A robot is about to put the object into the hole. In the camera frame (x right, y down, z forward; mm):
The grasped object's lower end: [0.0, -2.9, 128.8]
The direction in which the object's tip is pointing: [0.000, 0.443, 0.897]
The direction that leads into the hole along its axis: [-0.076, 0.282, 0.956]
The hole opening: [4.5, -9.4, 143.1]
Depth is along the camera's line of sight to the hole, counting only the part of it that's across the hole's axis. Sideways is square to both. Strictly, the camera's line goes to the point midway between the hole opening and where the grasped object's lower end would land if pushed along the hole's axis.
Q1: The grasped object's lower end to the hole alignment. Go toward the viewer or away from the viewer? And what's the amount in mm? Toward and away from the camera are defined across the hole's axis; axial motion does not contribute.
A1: 11.3 mm away

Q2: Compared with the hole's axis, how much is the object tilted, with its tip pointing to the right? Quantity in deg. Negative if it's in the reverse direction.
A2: +7

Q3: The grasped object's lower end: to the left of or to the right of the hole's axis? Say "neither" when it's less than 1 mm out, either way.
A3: Left

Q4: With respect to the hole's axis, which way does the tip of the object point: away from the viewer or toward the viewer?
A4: Toward
